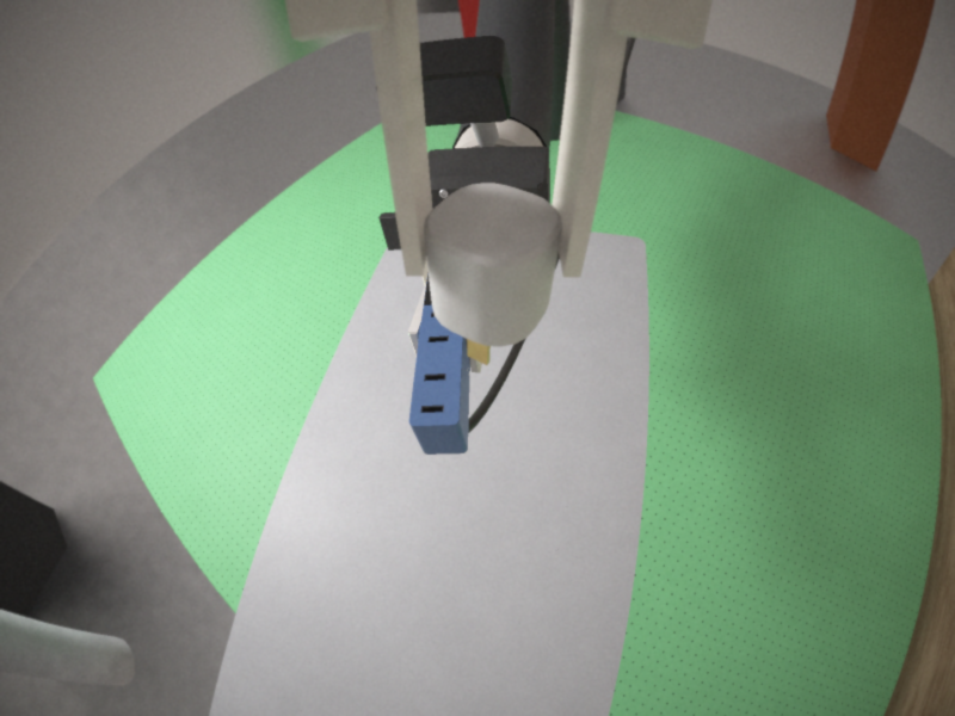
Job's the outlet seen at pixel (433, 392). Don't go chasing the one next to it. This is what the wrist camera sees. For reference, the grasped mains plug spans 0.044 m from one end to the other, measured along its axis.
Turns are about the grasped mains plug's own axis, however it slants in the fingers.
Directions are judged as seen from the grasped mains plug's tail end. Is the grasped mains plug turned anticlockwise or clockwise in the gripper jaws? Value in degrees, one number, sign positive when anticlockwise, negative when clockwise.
-30

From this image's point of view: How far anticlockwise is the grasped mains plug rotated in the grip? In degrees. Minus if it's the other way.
-30

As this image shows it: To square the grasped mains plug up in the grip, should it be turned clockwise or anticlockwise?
Anticlockwise
